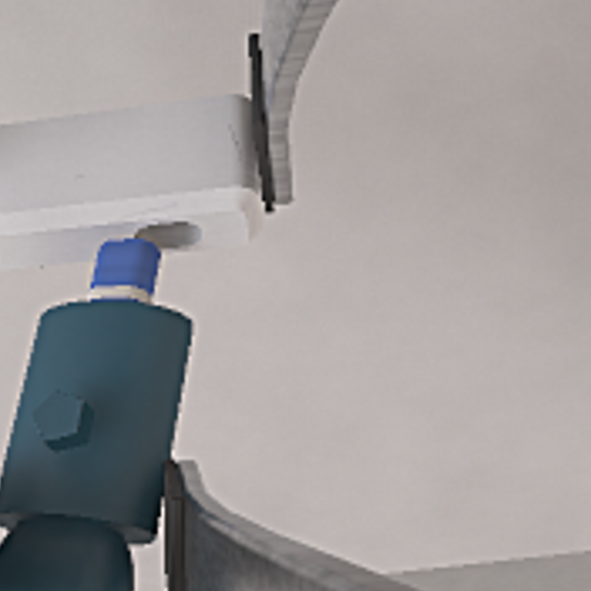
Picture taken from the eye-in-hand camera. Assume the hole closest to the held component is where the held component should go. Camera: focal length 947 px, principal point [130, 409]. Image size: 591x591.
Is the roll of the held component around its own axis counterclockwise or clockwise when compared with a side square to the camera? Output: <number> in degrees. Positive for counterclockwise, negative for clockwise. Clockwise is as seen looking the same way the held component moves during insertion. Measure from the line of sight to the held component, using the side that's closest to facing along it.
27.5

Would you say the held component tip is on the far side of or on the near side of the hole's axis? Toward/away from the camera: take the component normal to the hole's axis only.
Far side

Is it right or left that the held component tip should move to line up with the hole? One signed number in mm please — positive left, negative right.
-5.9

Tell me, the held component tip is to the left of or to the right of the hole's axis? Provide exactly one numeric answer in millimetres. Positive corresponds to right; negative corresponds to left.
-5.9

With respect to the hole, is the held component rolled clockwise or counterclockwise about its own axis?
Counterclockwise

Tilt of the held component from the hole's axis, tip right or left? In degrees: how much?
9.4° right

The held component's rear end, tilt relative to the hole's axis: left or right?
Left

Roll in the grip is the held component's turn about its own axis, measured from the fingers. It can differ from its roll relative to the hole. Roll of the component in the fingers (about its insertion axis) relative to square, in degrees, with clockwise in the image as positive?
-20.6°
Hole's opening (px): [168, 236]
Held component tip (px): [130, 250]
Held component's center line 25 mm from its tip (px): [99, 395]
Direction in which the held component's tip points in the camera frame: [0.18, -0.91, 0.38]
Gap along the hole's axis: 0.9 mm
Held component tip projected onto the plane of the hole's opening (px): [130, 245]
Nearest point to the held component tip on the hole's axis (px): [168, 241]
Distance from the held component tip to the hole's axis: 6.4 mm
